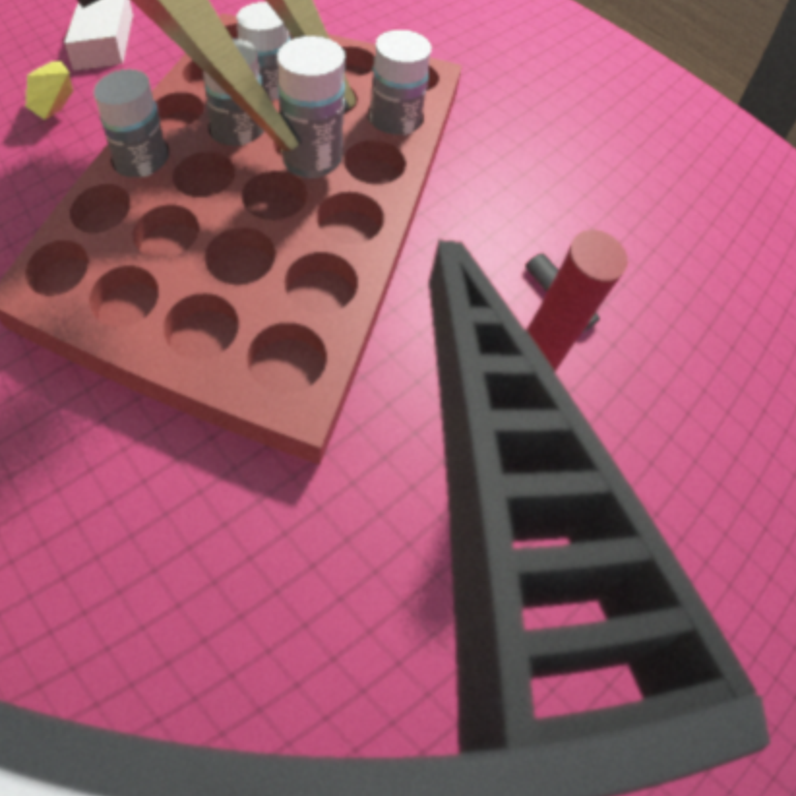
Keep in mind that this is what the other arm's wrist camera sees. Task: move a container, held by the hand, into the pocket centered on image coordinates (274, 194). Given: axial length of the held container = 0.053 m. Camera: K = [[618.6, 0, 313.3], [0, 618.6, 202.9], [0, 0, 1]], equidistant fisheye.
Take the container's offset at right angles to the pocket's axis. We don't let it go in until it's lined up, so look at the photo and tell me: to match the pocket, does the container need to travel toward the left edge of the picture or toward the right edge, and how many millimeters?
Toward the left edge, 16.0 mm
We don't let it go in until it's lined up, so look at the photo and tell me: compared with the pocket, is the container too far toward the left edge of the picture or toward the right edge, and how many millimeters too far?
Toward the right edge, 16.0 mm
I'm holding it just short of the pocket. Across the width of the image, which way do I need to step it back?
To the left.
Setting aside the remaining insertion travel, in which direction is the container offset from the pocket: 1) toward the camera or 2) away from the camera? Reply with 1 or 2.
2
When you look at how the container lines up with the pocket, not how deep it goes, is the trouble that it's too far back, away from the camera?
Yes
